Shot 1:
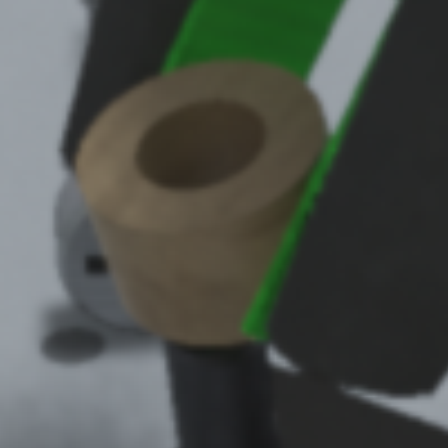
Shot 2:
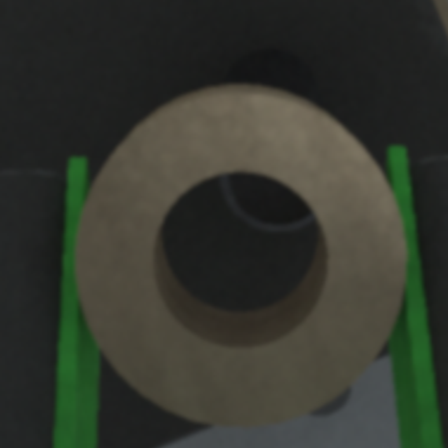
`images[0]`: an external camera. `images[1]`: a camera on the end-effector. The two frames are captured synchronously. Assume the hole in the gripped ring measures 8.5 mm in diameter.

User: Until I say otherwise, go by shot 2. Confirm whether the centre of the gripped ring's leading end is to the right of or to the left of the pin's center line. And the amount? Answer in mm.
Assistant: 2.4 mm left
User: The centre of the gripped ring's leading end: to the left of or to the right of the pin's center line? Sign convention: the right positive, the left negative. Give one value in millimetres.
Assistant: -2.4
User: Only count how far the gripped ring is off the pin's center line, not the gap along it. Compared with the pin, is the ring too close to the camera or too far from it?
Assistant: Too far
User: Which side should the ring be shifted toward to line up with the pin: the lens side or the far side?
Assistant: the lens side
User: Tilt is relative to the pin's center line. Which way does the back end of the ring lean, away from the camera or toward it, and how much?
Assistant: Toward the camera, 10 degrees.
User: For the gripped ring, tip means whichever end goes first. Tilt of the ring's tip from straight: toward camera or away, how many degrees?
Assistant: Away, 10°
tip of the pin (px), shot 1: [213, 329]
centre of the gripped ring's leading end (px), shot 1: [240, 261]
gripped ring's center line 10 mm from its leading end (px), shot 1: [200, 144]
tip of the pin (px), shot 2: [278, 176]
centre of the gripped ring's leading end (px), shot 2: [239, 233]
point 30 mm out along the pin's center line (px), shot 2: [302, 377]
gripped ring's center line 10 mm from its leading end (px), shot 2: [240, 259]
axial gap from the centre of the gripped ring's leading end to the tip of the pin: 6.3 mm
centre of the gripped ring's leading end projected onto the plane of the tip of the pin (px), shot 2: [238, 200]
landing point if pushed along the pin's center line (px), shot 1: [250, 338]
